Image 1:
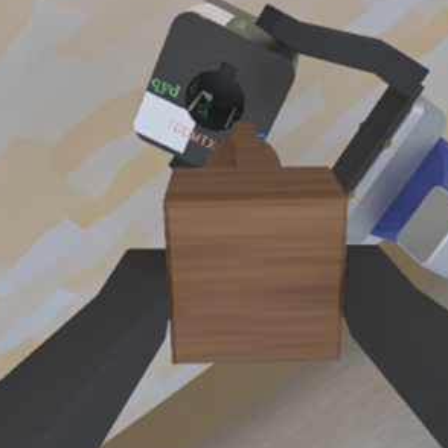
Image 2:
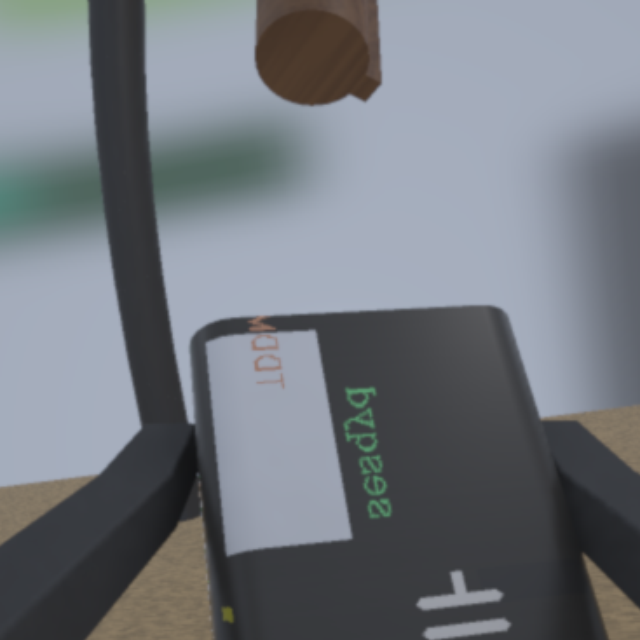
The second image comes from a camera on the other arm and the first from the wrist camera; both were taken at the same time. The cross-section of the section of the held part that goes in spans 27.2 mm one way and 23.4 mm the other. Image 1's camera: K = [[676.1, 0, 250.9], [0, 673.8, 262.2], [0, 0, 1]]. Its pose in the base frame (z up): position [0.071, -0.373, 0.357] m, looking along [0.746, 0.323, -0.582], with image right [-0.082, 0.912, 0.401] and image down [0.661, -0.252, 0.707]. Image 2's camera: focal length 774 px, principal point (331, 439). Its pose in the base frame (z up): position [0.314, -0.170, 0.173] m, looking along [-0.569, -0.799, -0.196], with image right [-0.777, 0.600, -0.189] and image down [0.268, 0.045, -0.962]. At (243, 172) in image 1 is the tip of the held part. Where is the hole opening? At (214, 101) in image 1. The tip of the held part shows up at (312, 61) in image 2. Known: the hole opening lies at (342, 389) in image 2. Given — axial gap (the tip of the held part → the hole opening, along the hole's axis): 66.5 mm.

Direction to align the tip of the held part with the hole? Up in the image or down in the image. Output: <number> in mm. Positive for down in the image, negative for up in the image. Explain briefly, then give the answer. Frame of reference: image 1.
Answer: Tip at (243, 172), hole at (214, 101)
Gap along the axis ≈ 66.5 mm
Pushed straight in, it lands at (261, 118)
Its miss has a component of 16.6 px down in the image
Scale that way ≈ 2.53 px/mm
Offset = 16.6 / 2.53 = 6.6 mm
=> -6.6

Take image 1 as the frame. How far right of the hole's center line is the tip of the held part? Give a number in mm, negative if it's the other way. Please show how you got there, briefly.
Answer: Tip at (243, 172), hole at (214, 101)
Gap along the axis ≈ 66.5 mm
Pushed straight in, it lands at (261, 118)
Its miss has a component of 46.5 px right
Scale that way ≈ 2.53 px/mm
Offset = 46.5 / 2.53 = 18.4 mm
=> 18.4

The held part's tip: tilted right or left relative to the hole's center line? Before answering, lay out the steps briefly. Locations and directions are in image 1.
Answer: Tip at (243, 172)
50 mm back along its center line: (249, 222)
If it were straight, that would be at (221, 238)
The difference has a component of 27.4 px right
At about 4.17 px/mm, that's 27.4 / 4.17 = 6.6 mm
Its back end leans asin(6.6 / 50) = 8° that way, so its tip points left
=> left

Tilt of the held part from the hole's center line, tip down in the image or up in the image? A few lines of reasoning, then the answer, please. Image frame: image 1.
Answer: Tip at (243, 172)
50 mm back along its center line: (249, 222)
If it were straight, that would be at (221, 238)
The difference has a component of 15.6 px up in the image
At about 3.85 px/mm, that's 15.6 / 3.85 = 4.1 mm
Its back end leans asin(4.1 / 50) = 5° that way, so its tip points down in the image
=> down

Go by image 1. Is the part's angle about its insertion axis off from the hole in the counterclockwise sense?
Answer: Yes.

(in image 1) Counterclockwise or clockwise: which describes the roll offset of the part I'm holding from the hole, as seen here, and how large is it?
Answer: Counterclockwise, 25°.
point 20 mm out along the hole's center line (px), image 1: (206, 113)
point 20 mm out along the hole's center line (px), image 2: (326, 303)
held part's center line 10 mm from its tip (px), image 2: (311, 26)
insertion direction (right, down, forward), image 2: [0.15, 0.88, -0.44]
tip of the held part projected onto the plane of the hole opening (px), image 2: (368, 328)
